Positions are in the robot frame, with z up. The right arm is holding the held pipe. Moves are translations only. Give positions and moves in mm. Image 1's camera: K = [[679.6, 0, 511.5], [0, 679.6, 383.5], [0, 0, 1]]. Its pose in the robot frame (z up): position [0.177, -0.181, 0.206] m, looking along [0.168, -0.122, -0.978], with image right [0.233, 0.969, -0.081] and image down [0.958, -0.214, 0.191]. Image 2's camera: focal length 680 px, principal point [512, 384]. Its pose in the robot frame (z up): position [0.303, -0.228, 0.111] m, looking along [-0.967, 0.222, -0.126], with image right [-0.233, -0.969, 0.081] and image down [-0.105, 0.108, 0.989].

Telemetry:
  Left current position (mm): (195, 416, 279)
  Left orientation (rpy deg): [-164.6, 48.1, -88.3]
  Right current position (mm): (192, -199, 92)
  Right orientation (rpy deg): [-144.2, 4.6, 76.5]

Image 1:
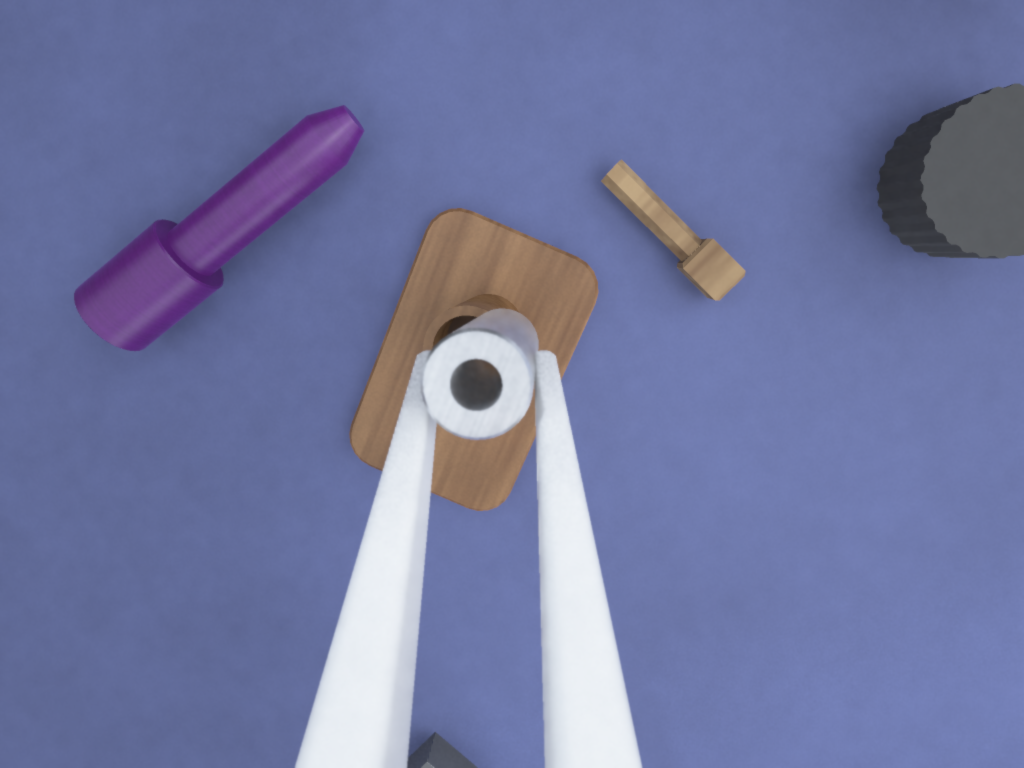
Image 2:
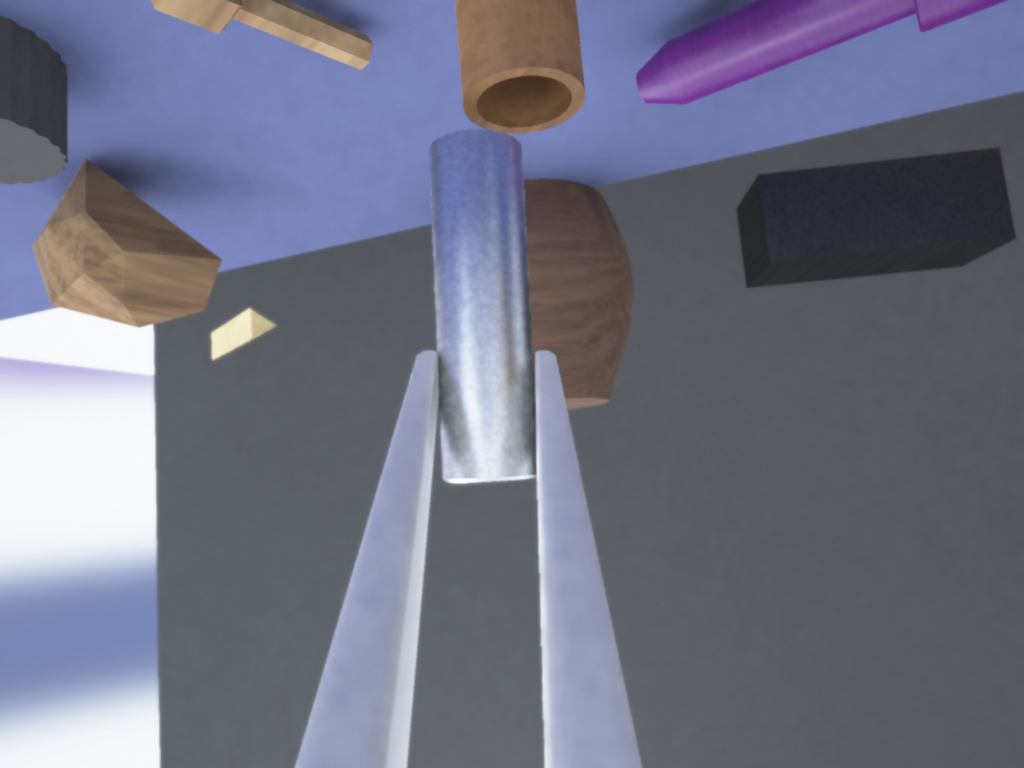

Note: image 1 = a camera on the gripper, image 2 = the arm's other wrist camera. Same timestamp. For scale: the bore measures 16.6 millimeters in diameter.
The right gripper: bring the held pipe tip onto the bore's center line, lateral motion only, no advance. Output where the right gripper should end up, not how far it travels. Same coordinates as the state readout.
(192, -208, 92)
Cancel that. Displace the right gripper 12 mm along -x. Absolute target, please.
(180, -199, 92)
